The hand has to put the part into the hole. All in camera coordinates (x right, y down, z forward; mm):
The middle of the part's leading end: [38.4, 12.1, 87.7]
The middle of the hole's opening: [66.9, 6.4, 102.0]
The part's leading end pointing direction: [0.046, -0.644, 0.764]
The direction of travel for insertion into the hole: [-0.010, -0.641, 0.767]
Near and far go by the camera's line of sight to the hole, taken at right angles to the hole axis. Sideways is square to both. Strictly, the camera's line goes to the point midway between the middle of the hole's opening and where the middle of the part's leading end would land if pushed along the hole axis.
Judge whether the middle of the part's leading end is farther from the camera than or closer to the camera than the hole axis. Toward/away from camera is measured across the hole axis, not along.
closer
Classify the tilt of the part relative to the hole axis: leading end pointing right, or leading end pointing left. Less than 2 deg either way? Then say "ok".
right
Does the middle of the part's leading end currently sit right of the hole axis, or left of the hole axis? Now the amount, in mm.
left, 19.5 mm
